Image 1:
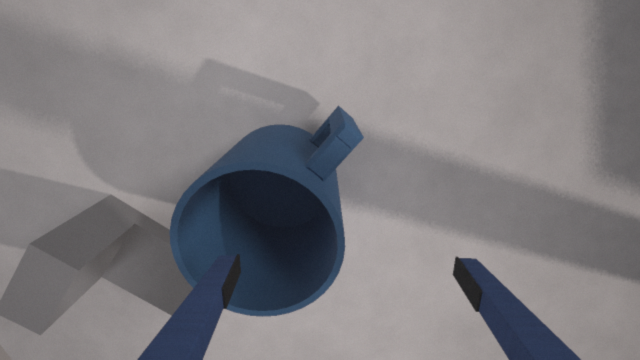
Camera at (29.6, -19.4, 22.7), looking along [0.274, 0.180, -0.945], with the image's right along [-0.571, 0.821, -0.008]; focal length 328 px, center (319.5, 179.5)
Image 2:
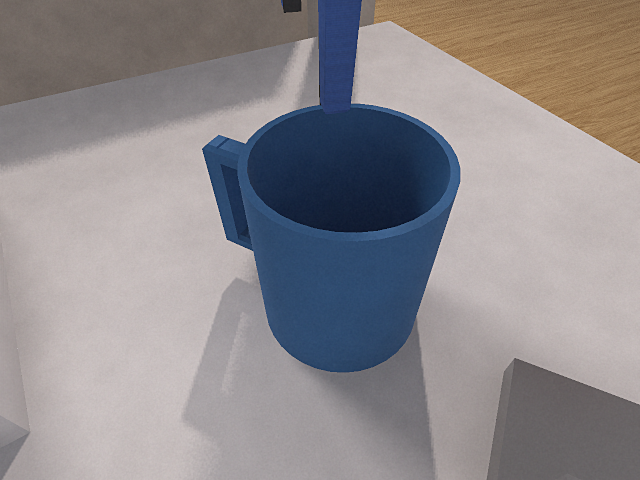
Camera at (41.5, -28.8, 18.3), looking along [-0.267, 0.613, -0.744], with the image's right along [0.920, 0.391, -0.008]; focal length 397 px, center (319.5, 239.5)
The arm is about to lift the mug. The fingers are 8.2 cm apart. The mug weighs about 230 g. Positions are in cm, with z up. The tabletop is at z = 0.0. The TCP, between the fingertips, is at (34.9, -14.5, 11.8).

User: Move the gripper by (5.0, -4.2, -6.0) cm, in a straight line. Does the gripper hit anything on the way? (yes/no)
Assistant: yes
